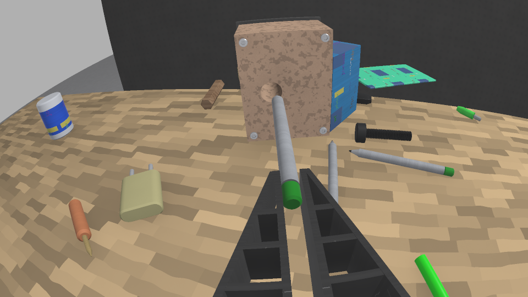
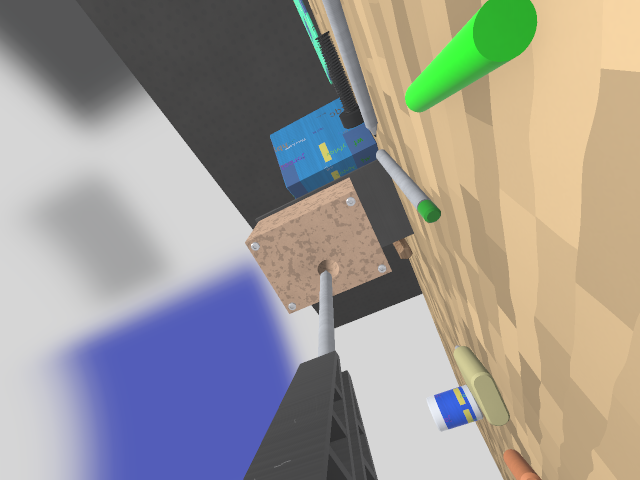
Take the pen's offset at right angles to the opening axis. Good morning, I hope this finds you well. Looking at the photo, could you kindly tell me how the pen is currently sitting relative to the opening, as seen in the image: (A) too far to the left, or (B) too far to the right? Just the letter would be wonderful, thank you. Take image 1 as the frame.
B

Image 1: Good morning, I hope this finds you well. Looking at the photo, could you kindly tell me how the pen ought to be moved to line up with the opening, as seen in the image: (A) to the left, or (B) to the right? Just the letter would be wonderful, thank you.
A

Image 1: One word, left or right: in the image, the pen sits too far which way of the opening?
right
